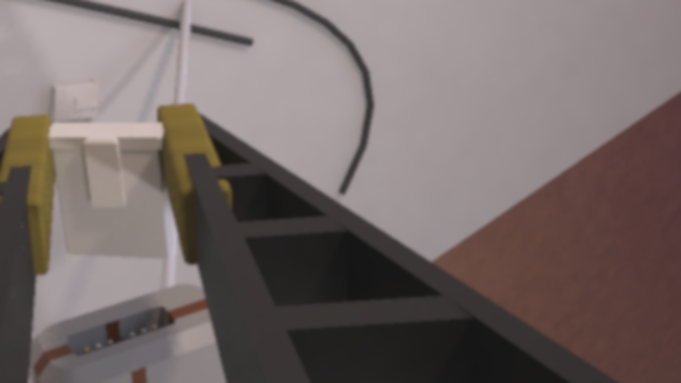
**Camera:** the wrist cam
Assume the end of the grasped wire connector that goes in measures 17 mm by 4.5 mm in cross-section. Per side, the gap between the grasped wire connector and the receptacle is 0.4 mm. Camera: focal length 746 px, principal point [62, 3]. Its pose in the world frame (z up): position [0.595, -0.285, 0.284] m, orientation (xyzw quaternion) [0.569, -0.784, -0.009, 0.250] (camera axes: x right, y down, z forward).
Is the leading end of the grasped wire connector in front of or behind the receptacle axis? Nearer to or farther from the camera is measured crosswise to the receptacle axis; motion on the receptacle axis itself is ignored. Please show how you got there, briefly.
Leading end at [119, 249], receptacle at [121, 329]
Gap along the axis ≈ 11.7 mm
Pushed straight in, it lands at [125, 312]
Its miss has a component of 16.9 px away from the viewer
Scale that way ≈ 3.95 px/mm
Offset = 16.9 / 3.95 = 4.3 mm
Final answer: Behind

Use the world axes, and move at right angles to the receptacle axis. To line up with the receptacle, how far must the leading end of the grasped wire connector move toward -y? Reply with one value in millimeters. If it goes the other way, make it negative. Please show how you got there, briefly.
Move to the right ≈ -0.9 mm, along [-0.14, -0.91, 0.40]
Move away from the viewer ≈ -4.3 mm, along [-0.19, -0.37, -0.91]
y: -0.9 × -0.91 + -4.3 × -0.37 = 2.4 mm
Final answer: -2.4

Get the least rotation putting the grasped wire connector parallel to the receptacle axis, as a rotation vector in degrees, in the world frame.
[0, 1, -3]

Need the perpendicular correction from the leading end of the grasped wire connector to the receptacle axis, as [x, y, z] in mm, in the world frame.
[0.9, 2.4, 3.5]

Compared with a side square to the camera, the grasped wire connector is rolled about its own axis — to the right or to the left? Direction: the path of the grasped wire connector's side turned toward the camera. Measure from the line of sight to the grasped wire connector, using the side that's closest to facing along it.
Left

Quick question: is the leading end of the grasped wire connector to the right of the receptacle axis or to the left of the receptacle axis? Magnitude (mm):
Right, 0.9 mm

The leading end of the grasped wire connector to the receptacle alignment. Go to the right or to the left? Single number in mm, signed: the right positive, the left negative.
-0.9

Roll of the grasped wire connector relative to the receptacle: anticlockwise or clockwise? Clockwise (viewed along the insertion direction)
Clockwise

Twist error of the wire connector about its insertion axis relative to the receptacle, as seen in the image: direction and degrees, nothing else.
clockwise 37°

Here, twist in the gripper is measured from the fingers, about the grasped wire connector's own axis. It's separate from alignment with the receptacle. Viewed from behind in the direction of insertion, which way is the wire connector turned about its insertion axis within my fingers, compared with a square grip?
Clockwise

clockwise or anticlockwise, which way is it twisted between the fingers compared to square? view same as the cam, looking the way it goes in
clockwise

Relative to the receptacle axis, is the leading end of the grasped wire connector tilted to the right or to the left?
Right
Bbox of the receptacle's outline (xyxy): [63, 304, 177, 357]
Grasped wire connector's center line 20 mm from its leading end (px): [105, 137]
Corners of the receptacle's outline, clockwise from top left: [63, 337], [162, 304], [177, 322], [75, 357]
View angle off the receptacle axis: 53°
